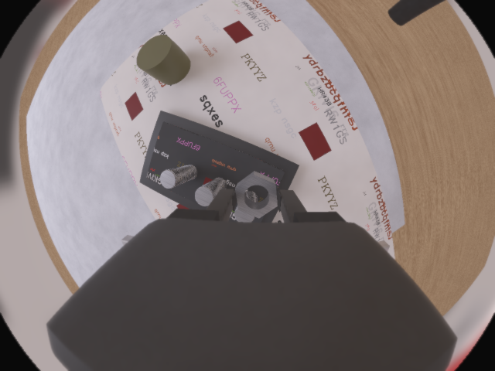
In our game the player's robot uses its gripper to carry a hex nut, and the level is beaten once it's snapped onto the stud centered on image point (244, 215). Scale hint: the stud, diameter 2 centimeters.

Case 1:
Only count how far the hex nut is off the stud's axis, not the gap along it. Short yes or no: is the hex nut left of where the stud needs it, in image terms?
No

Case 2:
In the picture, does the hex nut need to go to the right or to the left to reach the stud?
It needs to go to the left.

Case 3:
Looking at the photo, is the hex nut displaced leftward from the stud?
No

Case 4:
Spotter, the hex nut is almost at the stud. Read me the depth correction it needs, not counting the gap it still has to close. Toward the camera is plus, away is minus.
-25.3 mm

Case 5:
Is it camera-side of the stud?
Yes.

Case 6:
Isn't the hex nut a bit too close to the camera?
Yes
